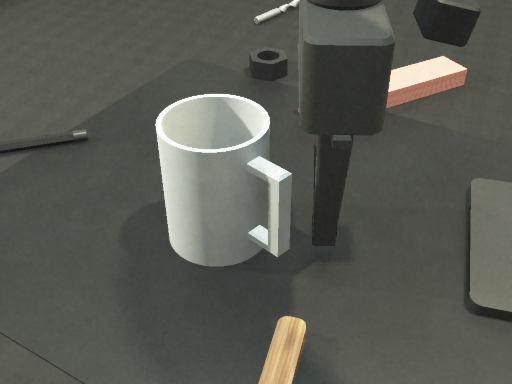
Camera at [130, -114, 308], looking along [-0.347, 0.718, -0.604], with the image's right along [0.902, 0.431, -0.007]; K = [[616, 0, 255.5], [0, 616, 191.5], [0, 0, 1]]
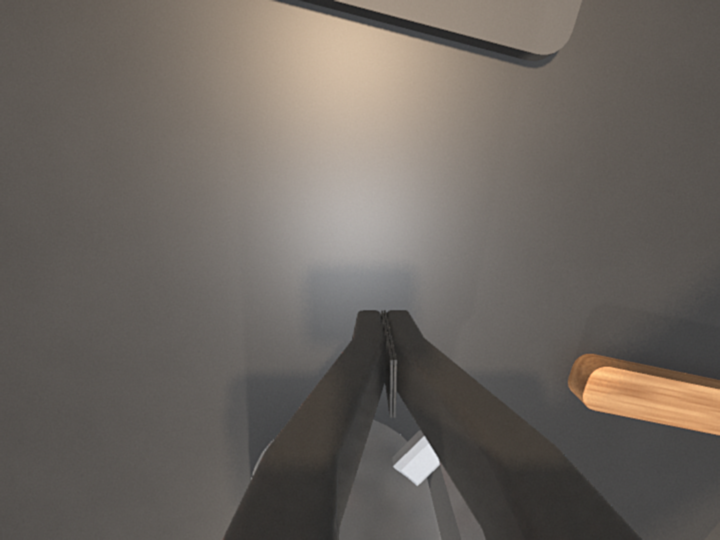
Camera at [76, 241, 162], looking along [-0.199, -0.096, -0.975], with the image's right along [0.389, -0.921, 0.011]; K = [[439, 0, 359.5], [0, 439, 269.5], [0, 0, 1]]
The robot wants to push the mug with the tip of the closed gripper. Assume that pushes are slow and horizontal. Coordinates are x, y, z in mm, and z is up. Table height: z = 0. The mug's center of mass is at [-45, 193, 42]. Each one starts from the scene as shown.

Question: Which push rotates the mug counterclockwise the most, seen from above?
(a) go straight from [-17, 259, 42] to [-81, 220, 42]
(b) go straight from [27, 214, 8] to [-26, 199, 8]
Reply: (a)

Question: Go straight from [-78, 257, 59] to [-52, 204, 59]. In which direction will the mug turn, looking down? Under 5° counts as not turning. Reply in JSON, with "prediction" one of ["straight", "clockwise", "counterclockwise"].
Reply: {"prediction": "straight"}

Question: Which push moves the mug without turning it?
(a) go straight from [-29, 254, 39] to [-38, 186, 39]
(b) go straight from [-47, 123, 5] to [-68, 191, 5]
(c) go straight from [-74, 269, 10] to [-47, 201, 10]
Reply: (c)

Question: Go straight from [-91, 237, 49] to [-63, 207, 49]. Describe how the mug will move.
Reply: It slides along with almost no turn.

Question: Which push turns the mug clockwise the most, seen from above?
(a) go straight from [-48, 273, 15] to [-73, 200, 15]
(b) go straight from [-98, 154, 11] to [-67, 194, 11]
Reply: (b)
